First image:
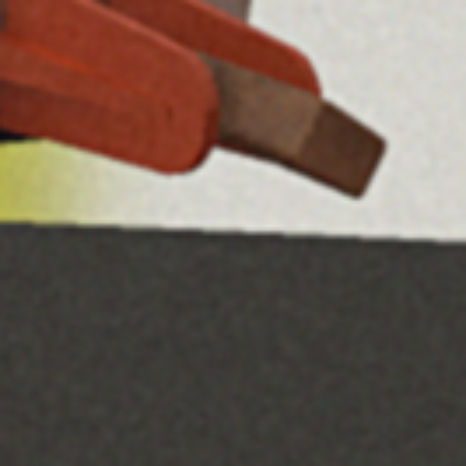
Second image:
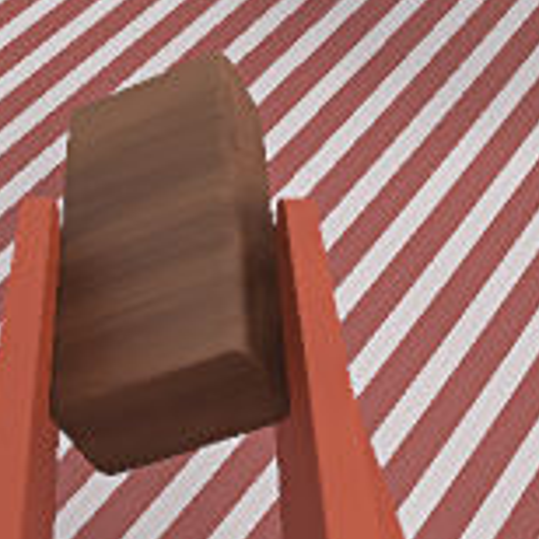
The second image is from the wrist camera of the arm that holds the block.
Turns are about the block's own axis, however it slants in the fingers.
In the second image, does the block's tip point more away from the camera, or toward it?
away

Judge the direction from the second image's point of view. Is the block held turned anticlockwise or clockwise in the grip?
anticlockwise

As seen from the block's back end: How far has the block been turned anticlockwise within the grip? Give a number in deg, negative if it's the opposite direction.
27
